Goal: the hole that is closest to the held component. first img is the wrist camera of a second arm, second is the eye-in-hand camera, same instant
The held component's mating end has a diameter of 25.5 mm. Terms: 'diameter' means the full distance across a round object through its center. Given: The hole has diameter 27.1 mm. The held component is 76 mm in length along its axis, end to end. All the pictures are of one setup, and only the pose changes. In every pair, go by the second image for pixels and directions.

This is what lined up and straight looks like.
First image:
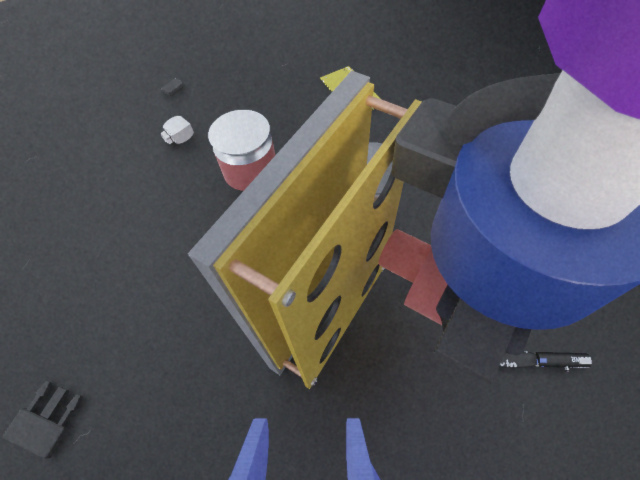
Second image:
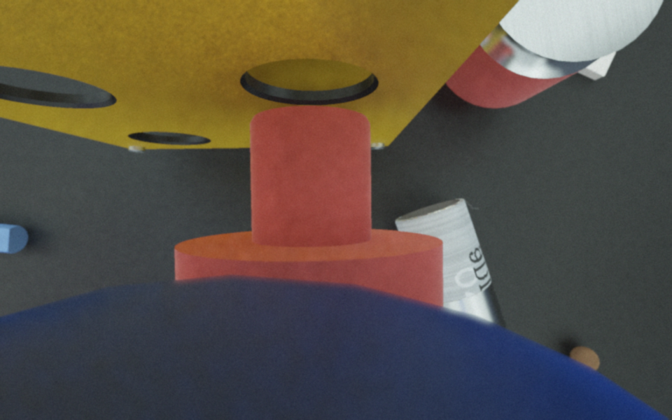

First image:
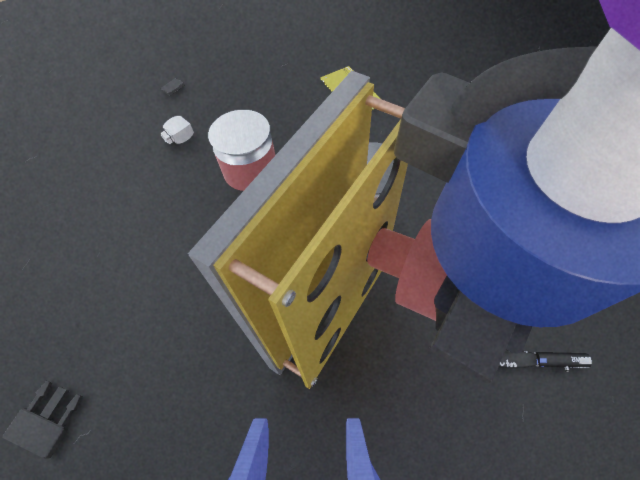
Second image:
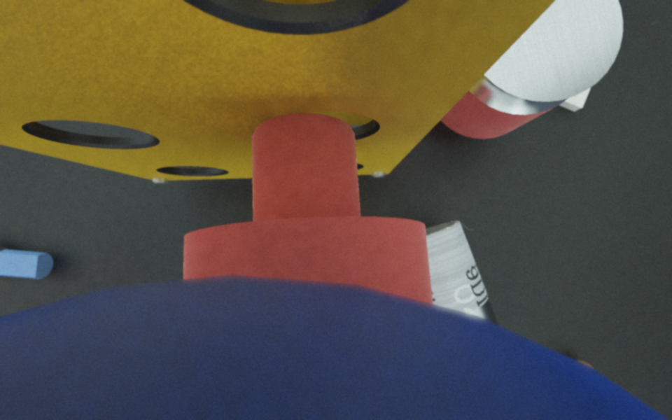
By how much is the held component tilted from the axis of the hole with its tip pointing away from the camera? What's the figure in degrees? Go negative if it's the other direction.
+8

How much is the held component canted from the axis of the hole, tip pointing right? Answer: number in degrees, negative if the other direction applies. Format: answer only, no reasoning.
-1

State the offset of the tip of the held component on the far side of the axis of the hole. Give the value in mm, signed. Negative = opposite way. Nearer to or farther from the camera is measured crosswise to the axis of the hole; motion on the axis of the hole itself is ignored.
-2.2
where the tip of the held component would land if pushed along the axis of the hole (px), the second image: [303, 127]
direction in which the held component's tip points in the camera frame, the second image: [-0.06, -0.98, 0.18]

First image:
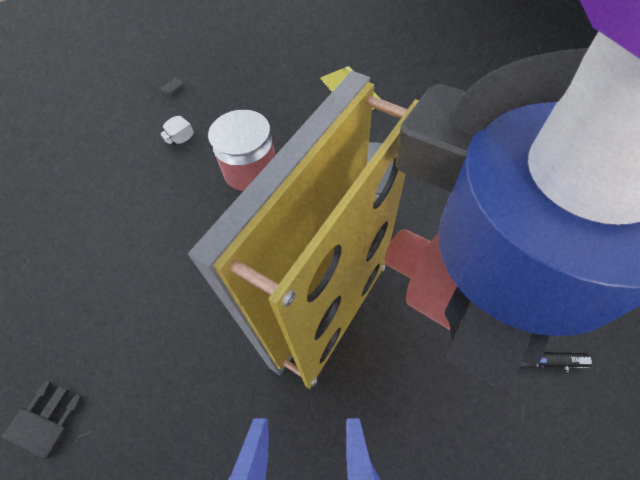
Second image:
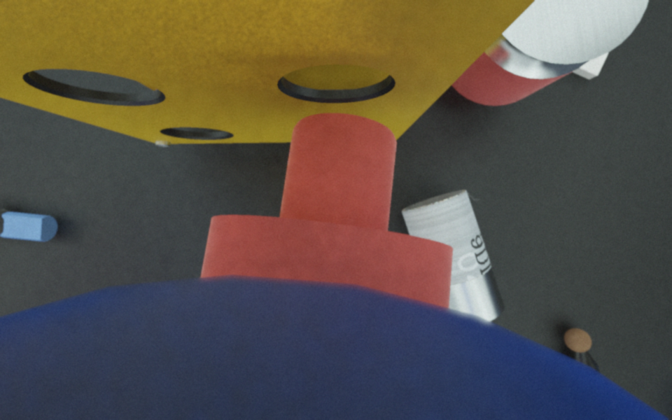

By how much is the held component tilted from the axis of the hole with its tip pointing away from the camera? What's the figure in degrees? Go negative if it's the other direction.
+11

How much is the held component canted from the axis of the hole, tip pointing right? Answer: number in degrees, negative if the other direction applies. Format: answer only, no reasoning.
+8

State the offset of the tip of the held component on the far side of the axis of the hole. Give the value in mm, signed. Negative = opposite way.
-1.0
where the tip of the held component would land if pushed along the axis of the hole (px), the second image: [344, 85]
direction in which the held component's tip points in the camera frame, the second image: [0.12, -0.98, 0.16]

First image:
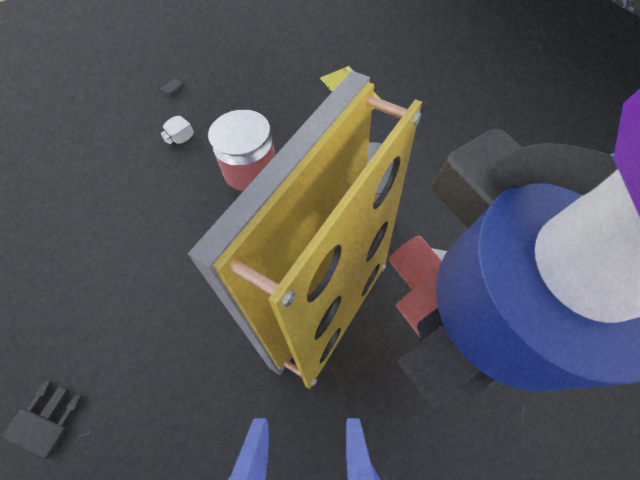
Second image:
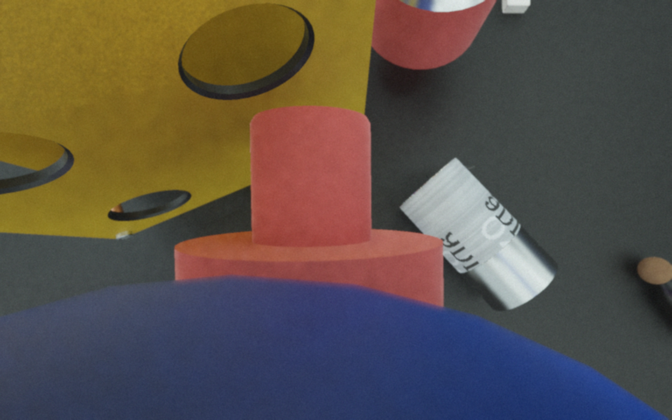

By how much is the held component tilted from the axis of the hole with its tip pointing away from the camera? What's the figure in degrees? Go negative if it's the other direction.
-10

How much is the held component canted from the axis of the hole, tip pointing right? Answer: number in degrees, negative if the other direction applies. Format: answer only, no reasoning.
+22

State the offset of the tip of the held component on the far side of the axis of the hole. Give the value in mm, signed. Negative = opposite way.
+3.6
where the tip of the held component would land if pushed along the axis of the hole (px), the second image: [283, 57]
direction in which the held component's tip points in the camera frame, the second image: [-0.01, -1.00, -0.03]

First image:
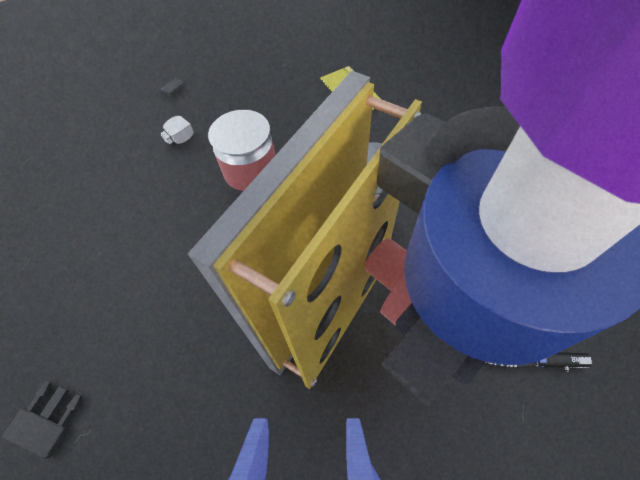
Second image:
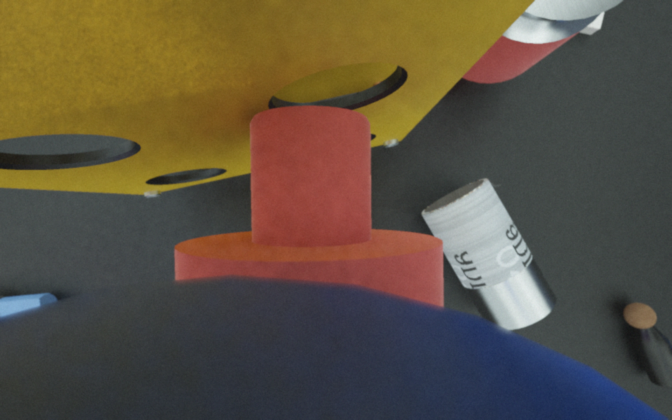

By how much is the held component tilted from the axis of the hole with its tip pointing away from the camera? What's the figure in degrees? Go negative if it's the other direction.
-1

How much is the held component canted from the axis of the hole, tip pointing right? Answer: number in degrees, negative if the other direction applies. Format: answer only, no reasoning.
+11

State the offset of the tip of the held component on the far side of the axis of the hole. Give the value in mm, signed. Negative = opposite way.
+2.2
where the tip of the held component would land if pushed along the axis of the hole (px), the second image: [307, 105]
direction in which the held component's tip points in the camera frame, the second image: [-0.01, -1.00, -0.03]

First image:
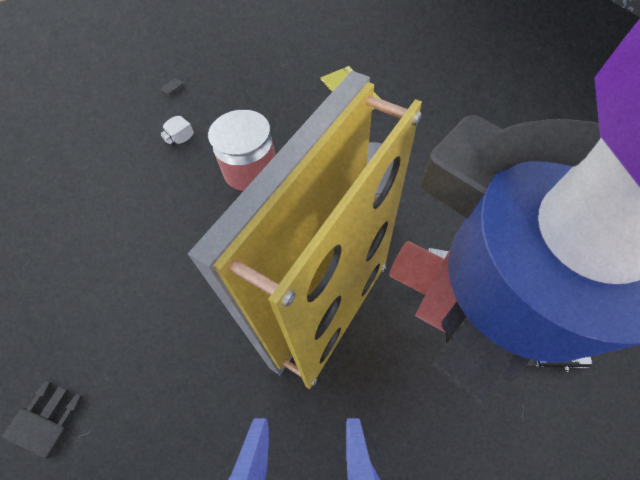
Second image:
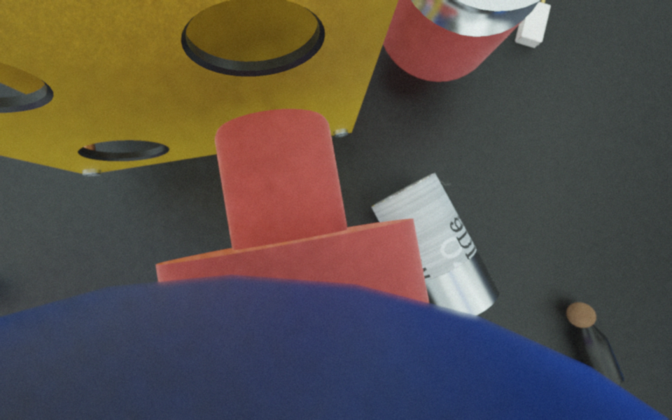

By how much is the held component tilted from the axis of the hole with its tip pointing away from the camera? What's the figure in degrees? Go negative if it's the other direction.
0

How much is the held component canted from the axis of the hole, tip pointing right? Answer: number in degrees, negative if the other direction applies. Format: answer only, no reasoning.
0

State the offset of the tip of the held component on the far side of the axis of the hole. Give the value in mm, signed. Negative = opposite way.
+6.9
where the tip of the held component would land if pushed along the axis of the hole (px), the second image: [261, 60]
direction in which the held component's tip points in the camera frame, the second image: [-0.17, -0.98, 0.04]
